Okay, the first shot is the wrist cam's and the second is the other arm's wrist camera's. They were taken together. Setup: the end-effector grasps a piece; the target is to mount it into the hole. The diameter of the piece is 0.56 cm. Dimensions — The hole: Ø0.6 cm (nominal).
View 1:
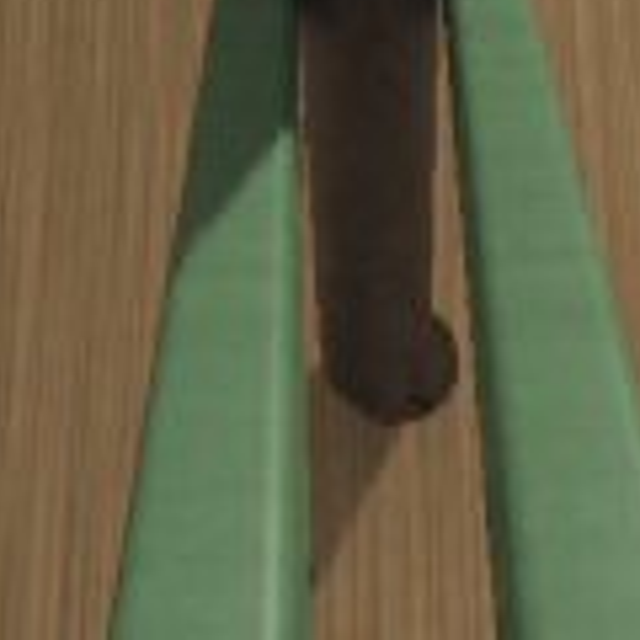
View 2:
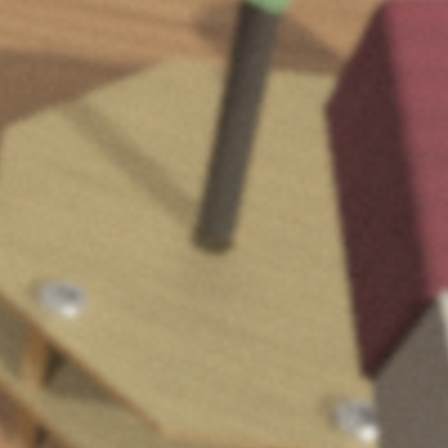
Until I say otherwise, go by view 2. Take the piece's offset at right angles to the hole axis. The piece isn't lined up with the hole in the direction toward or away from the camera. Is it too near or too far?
Too far
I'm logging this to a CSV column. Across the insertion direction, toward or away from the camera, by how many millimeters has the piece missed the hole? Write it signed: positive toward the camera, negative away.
-1.0
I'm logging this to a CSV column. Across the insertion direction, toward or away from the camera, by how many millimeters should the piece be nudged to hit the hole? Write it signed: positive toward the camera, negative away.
1.0
